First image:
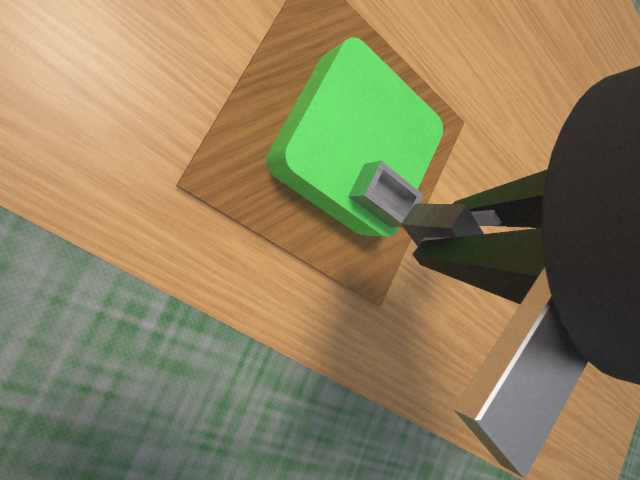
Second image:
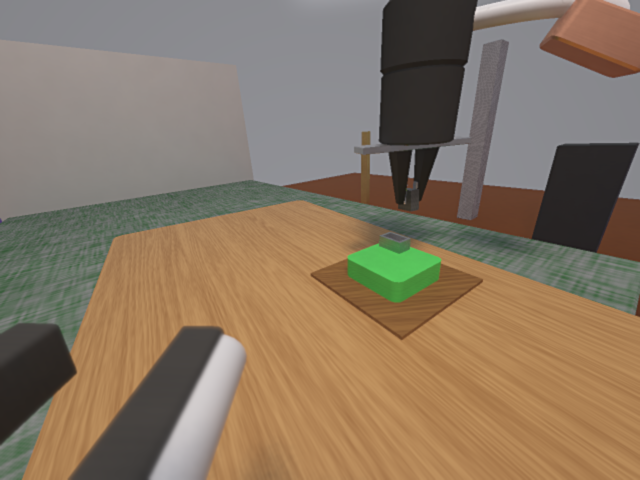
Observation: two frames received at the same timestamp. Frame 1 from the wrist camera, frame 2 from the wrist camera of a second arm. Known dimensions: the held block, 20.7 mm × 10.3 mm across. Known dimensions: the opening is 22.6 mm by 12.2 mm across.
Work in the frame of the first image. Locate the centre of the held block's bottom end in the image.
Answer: (421, 232)
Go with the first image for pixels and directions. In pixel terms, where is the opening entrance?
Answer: (395, 194)
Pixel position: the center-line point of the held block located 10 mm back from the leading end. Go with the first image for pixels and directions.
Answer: (442, 234)
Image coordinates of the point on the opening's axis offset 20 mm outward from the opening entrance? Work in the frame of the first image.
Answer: (427, 192)
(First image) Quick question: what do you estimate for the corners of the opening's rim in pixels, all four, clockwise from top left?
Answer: (383, 169), (416, 196), (406, 219), (371, 193)
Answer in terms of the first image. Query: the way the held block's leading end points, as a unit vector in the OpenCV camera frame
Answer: [-0.54, -0.10, 0.84]
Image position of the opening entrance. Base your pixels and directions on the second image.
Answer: (394, 237)
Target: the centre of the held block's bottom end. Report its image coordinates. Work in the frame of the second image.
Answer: (408, 209)
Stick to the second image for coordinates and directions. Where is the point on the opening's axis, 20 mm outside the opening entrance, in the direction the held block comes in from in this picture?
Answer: (395, 219)
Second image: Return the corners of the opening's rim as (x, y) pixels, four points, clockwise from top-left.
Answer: (382, 235), (390, 232), (407, 238), (399, 241)
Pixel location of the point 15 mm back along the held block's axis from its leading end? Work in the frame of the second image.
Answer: (407, 195)
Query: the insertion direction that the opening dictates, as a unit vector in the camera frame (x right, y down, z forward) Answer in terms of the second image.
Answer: [0.06, 0.92, 0.38]
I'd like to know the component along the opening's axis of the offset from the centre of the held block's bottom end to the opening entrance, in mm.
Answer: 27.3
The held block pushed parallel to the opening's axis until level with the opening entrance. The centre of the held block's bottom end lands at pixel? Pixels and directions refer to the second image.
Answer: (406, 232)
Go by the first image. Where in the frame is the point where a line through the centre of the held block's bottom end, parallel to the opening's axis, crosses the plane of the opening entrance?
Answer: (376, 230)
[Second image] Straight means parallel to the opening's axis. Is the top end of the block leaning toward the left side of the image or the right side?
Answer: Left side
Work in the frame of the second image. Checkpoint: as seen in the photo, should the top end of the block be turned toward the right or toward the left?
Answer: right
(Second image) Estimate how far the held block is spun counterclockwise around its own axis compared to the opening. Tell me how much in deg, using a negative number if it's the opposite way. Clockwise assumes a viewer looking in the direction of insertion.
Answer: -12.3
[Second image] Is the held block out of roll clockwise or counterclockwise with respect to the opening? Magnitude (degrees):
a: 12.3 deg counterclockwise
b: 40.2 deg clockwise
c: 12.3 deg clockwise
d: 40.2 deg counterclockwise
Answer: c
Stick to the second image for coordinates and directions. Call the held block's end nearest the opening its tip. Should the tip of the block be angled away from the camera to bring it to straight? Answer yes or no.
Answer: yes
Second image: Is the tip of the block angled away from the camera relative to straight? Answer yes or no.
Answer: no
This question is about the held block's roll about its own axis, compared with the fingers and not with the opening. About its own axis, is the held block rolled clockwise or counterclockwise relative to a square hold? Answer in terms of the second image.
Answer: counterclockwise
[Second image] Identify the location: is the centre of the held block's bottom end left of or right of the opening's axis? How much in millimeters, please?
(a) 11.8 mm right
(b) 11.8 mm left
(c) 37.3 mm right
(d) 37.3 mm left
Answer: a
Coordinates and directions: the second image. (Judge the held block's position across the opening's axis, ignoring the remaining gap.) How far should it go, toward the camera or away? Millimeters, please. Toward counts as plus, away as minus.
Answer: +14.3 mm
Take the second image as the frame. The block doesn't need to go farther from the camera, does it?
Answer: No, it doesn't.
